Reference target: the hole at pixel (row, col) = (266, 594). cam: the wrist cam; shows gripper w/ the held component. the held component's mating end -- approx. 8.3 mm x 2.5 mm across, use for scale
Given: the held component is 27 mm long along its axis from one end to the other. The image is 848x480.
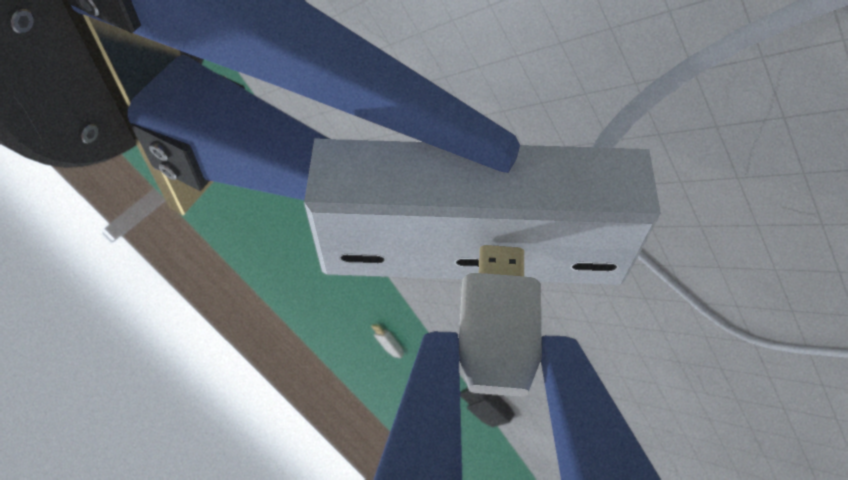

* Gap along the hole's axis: 1 mm
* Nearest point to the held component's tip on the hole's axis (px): (595, 272)
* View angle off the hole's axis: 60.6 degrees
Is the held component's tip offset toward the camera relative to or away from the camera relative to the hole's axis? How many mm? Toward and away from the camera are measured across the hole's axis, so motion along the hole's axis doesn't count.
Toward, 11 mm
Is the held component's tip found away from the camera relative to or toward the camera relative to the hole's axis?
Toward
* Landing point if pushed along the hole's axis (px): (501, 243)
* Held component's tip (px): (502, 248)
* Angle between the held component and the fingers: 30.3 degrees
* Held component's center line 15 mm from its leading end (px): (500, 321)
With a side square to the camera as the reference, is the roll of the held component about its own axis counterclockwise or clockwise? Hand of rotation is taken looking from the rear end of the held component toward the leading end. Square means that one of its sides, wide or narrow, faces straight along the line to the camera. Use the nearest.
Clockwise
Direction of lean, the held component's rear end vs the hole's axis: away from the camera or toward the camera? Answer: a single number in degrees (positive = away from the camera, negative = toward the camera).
-0.6
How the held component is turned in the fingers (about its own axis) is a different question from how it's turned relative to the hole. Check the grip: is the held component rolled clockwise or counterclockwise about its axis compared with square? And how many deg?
Clockwise, 0.5 degrees
